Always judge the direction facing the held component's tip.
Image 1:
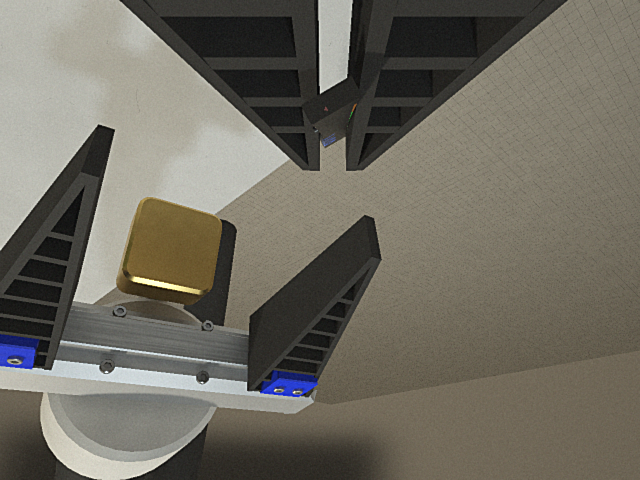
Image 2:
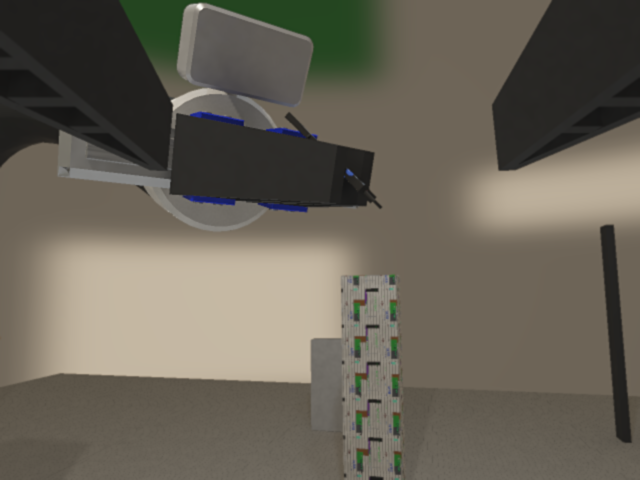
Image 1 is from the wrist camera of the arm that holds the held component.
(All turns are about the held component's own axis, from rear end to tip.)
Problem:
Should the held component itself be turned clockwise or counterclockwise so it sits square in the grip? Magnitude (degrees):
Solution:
Counterclockwise, 29°
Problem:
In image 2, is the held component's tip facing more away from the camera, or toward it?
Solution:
Toward
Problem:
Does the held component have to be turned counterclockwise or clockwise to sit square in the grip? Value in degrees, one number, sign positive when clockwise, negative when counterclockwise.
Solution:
-29
